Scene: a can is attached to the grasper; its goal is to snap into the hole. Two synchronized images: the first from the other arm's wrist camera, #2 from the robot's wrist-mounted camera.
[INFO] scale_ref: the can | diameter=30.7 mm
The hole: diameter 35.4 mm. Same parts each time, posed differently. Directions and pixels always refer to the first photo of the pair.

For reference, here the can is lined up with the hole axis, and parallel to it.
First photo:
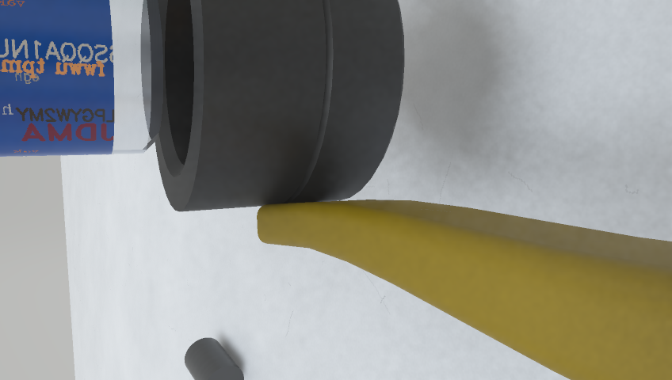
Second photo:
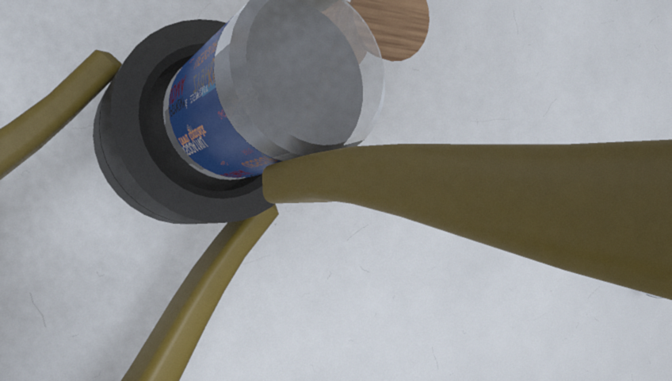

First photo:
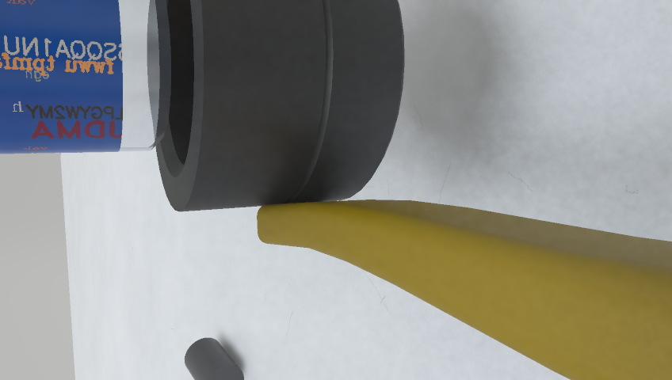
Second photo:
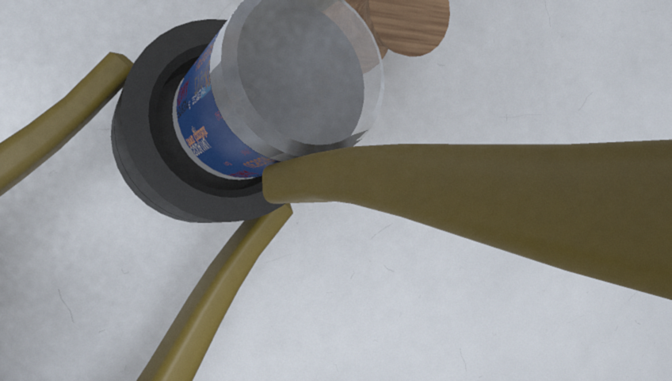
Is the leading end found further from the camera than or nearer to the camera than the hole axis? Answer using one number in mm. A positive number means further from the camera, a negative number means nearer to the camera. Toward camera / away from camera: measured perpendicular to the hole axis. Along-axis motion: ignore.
0.3
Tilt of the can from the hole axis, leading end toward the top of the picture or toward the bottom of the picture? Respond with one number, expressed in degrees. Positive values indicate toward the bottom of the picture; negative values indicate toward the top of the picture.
0
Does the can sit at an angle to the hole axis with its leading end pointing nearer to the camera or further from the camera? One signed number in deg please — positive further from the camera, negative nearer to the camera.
0
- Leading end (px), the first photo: [157, 62]
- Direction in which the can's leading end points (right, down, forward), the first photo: [0.89, -0.05, 0.45]

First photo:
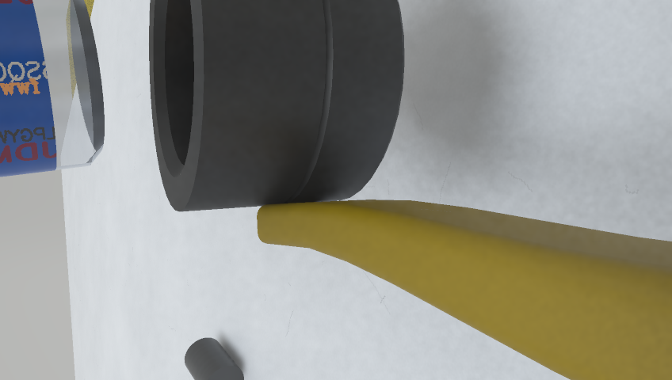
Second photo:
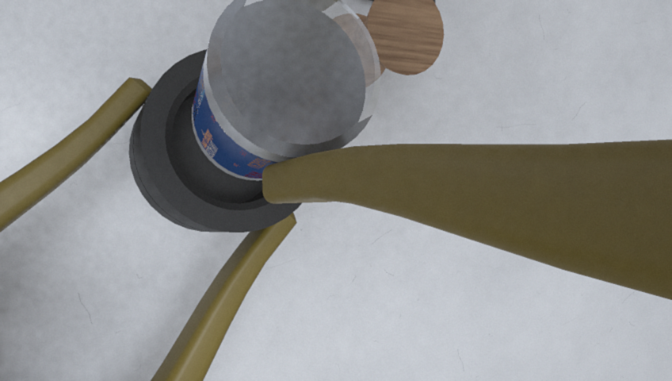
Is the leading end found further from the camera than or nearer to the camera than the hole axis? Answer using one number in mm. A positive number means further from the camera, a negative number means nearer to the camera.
1.5
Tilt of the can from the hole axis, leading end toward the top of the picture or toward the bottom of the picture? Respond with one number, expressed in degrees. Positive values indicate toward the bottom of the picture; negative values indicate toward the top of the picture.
-5
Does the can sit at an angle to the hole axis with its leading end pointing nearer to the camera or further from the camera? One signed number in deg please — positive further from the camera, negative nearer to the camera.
7
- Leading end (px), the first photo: [86, 73]
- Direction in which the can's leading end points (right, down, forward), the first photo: [0.83, -0.16, 0.53]
